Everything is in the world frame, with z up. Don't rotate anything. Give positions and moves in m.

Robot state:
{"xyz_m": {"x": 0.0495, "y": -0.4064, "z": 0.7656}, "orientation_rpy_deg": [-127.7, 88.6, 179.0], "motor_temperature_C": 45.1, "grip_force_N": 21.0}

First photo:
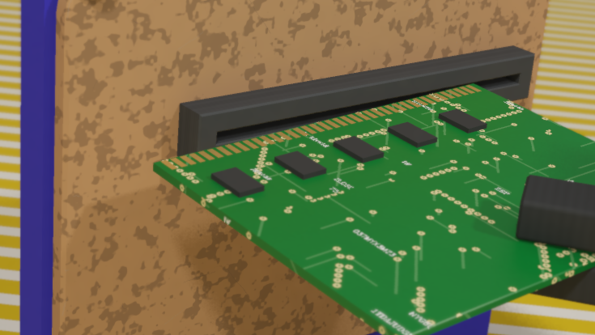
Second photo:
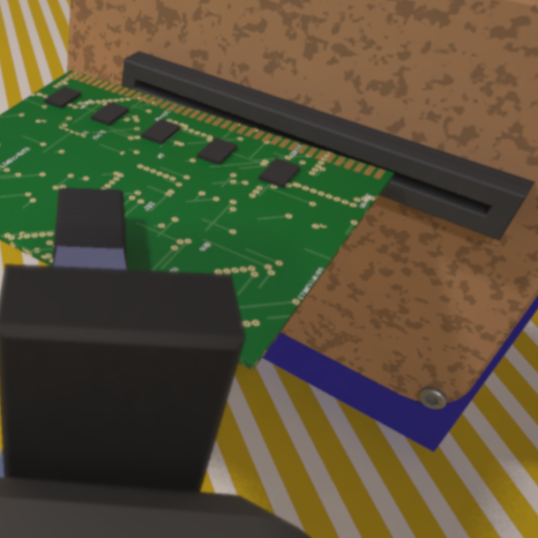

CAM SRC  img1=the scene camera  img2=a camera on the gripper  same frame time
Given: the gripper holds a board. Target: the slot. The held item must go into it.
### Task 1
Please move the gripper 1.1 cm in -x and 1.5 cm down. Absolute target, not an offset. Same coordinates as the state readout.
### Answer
{"x": 0.0385, "y": -0.4064, "z": 0.7506}
